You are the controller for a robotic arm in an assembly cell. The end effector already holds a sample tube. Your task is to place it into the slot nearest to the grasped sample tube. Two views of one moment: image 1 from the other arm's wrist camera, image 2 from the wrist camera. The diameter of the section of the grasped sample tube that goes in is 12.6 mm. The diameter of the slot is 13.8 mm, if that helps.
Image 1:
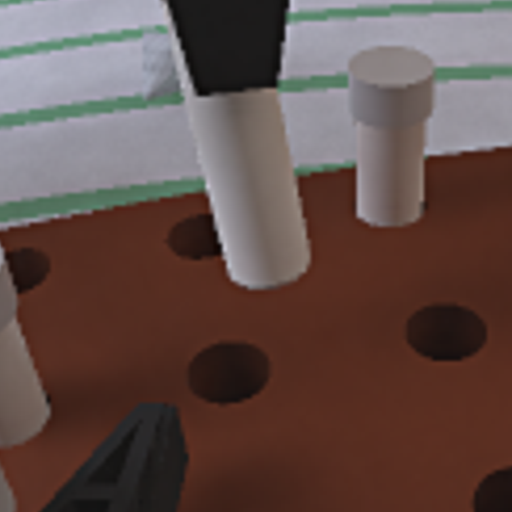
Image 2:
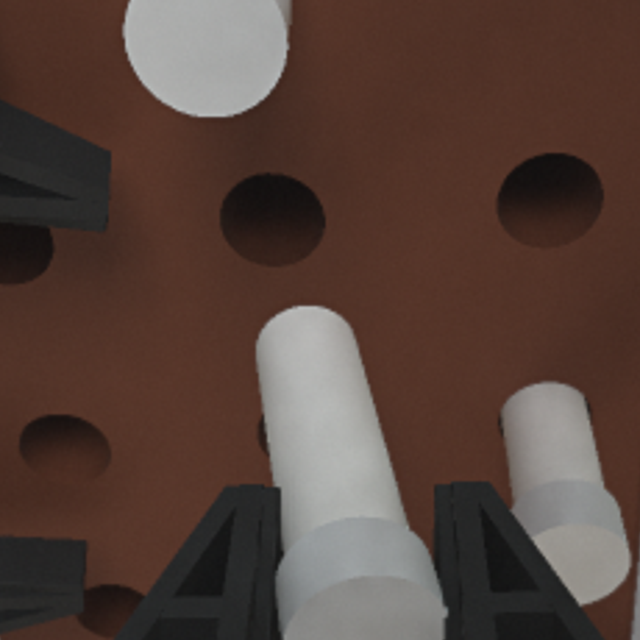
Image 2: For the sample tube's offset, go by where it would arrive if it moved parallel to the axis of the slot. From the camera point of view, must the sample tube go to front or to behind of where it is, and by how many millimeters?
To front, 8.1 mm
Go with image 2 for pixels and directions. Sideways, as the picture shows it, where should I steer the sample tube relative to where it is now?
Further left
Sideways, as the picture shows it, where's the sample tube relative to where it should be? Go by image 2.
Too far right
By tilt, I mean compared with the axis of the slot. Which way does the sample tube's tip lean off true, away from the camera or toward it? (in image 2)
Away
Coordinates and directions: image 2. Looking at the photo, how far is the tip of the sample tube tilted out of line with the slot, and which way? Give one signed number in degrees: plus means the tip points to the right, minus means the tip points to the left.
-7°
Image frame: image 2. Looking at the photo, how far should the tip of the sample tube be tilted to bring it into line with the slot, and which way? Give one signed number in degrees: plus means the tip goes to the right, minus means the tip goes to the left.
7°
